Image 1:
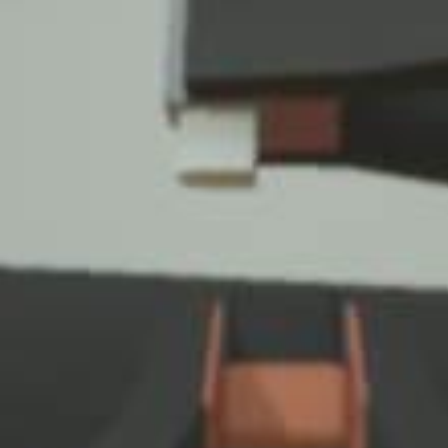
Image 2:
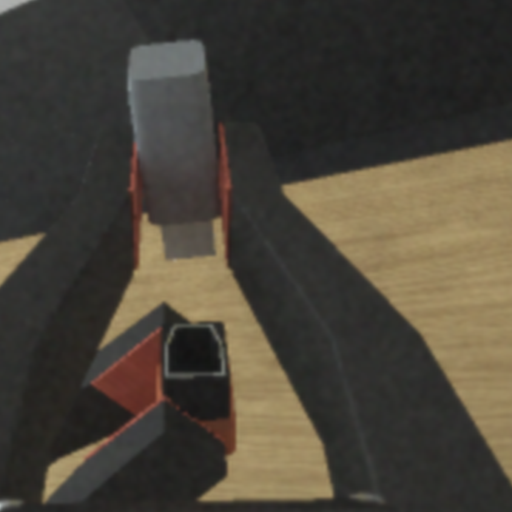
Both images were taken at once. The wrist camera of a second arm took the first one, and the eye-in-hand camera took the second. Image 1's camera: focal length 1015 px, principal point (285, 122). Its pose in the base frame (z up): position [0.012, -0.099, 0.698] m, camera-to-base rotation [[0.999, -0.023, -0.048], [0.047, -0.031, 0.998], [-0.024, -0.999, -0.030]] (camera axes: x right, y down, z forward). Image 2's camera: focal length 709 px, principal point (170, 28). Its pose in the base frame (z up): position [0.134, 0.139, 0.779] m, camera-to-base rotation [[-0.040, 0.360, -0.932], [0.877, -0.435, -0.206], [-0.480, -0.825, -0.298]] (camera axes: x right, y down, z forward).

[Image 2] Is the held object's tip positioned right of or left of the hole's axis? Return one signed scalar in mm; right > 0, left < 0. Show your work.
Leading end at (190, 240), hole at (194, 349)
Gap along the axis ≈ 22.5 mm
Pushed straight in, it lands at (191, 312)
Its miss has a component of 2.1 px left
Scale that way ≈ 4.02 px/mm
Offset = 2.1 / 4.02 = 0.5 mm
Answer: -0.5

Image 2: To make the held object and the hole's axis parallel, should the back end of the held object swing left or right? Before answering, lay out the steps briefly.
Leading end at (190, 240)
30 mm back along its center line: (176, 134)
If it were straight, that would be at (188, 132)
The difference has a component of 12.0 px left
At about 4.34 px/mm, that's 12.0 / 4.34 = 2.8 mm
Its back end leans asin(2.8 / 30) = 5° that way, so its leading end points right
Answer: right

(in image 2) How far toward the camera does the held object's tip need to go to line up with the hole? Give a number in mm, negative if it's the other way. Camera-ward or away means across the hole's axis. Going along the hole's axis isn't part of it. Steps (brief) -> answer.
Image 2: leading end at (190, 240), hole at (194, 349)
Image 1: leading end at (216, 180), hole at (285, 301)
Let g be the gap along the axis, d the offset away from image 2's camera, and s the offset to the right in image 2
s ≈ -0.5 mm
In image 2 it looks 24.6 mm out along the axis: 0.7 g + 0.71 d = 24.6
In image 1 it looks -12.4 mm across the axis (right is positive): -1.0 d + 0.03 s = -12.4
Solving: g = 22.6 mm, d = 12.4 mm
Answer: 12.4
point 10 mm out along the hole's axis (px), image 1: (285, 245)
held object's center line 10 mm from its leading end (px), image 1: (218, 128)
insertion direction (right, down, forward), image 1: [0.00, 0.90, -0.43]
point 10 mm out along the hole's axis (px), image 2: (193, 317)
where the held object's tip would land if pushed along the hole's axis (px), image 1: (212, 301)
